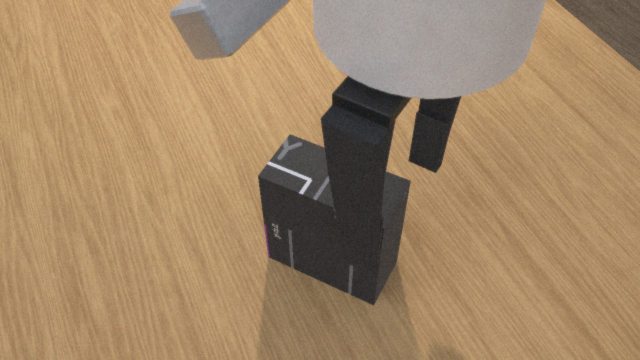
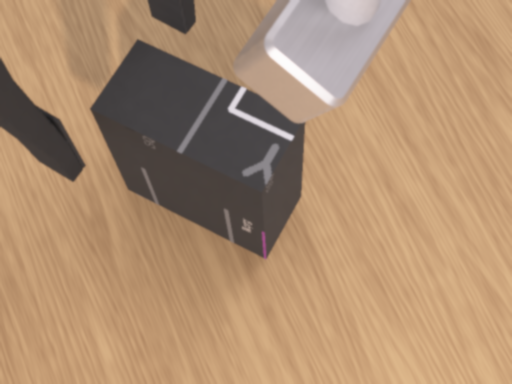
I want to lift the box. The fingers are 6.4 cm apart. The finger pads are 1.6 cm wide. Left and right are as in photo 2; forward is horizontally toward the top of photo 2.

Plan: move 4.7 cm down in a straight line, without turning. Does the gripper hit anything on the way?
No.
